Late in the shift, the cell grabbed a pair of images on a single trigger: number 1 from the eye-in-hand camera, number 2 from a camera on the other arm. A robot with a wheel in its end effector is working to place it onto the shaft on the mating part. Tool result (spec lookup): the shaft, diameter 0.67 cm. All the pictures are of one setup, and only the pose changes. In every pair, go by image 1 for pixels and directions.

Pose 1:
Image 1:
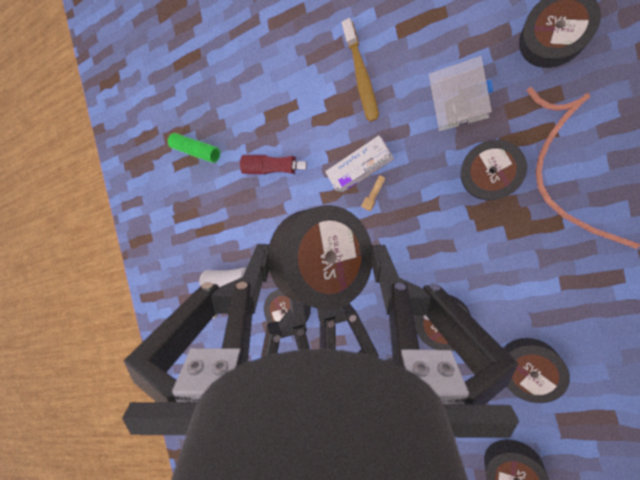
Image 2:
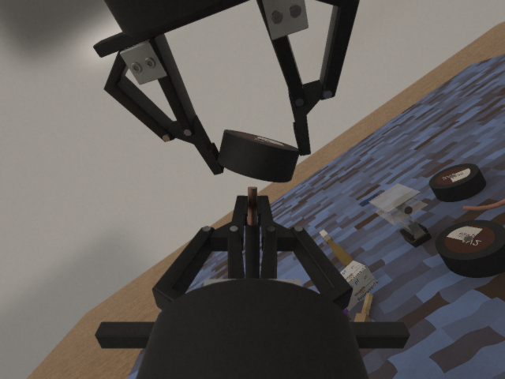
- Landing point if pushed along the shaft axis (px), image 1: [307, 256]

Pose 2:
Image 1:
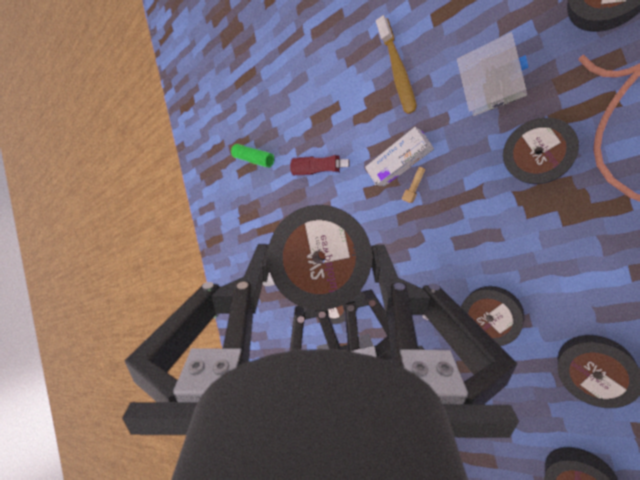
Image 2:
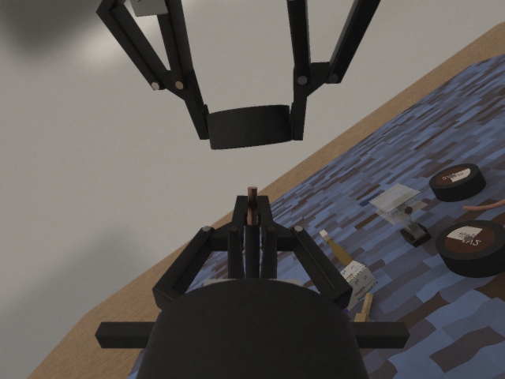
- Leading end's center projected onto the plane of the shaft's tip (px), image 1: [323, 256]

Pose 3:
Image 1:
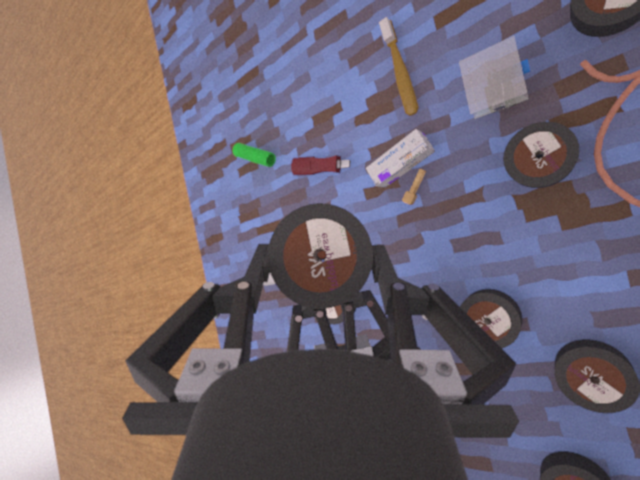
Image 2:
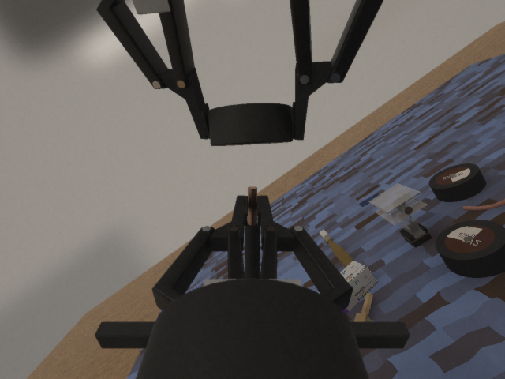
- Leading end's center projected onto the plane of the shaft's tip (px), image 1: [322, 256]

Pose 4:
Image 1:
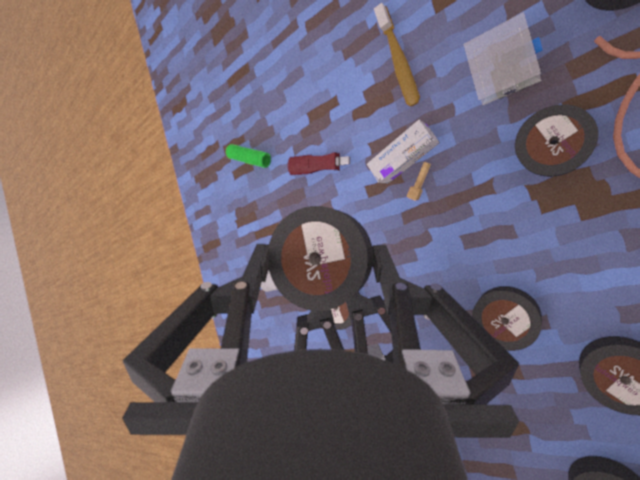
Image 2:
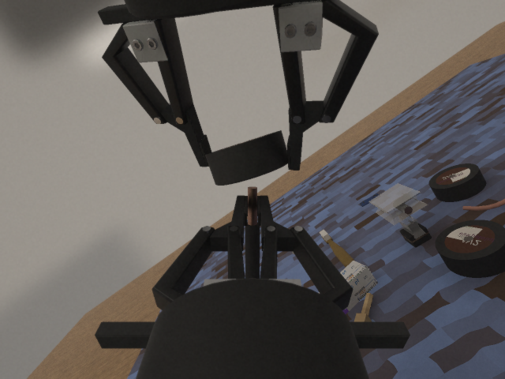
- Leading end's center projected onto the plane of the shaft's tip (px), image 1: [326, 255]
